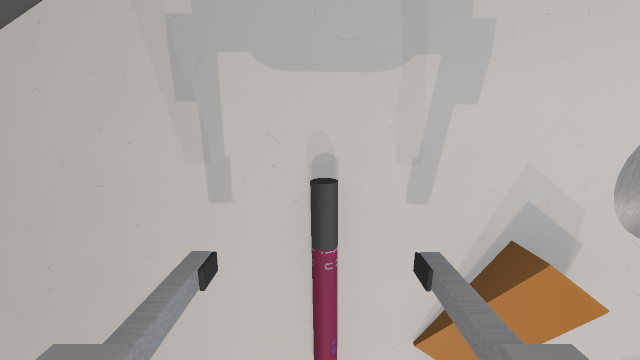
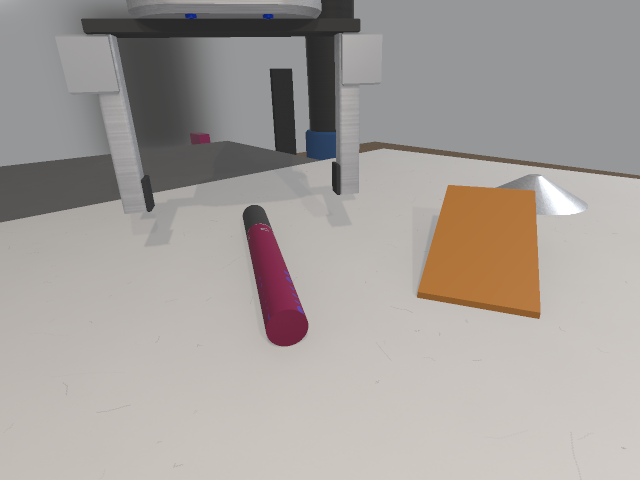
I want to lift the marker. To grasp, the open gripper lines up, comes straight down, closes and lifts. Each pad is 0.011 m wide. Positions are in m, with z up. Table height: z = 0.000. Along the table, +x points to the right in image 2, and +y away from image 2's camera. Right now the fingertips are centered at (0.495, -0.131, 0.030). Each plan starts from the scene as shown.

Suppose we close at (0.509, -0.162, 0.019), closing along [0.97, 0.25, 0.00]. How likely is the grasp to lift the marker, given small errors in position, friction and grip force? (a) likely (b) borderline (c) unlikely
c

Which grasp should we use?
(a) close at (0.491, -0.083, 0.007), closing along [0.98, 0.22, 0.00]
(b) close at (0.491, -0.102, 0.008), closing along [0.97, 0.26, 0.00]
(b)

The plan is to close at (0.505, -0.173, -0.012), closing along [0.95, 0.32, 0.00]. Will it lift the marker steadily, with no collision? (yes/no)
no

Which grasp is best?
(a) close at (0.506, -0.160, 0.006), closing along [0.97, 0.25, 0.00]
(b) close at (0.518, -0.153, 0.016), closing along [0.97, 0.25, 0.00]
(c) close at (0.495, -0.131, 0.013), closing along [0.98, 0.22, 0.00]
(a)
